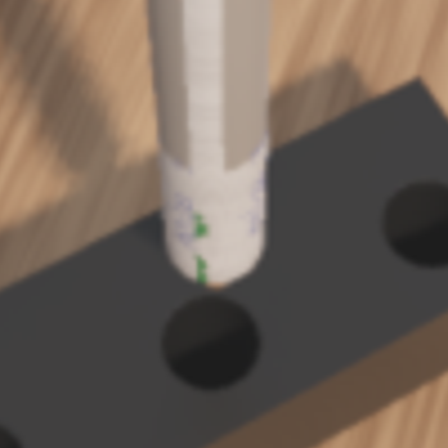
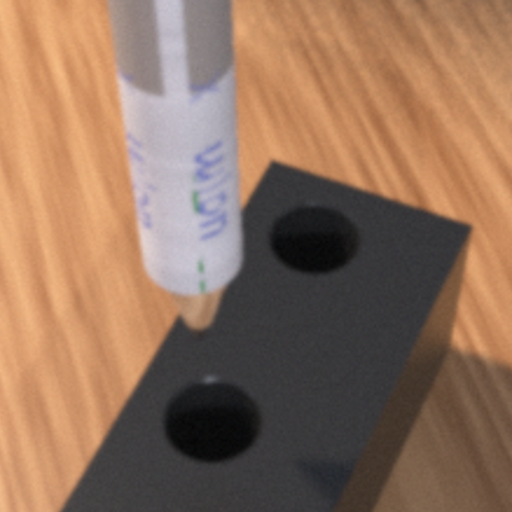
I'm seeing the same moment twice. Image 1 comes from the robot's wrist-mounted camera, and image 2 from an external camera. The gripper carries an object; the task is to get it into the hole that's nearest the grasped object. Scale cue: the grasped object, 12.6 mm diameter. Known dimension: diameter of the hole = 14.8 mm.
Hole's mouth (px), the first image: [210, 340]
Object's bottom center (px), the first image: [215, 286]
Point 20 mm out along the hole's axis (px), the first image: [208, 292]
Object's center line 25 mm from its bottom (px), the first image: [213, 213]
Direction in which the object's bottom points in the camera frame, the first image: [0.01, 0.52, 0.86]
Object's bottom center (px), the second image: [200, 336]
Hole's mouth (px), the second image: [212, 419]
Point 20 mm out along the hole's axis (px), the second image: [206, 342]
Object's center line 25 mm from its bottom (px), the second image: [189, 214]
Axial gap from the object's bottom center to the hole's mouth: 22.3 mm
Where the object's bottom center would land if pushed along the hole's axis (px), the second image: [207, 423]
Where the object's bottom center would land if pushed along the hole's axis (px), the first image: [217, 340]
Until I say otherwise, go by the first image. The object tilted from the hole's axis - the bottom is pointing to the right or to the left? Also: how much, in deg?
0 degrees
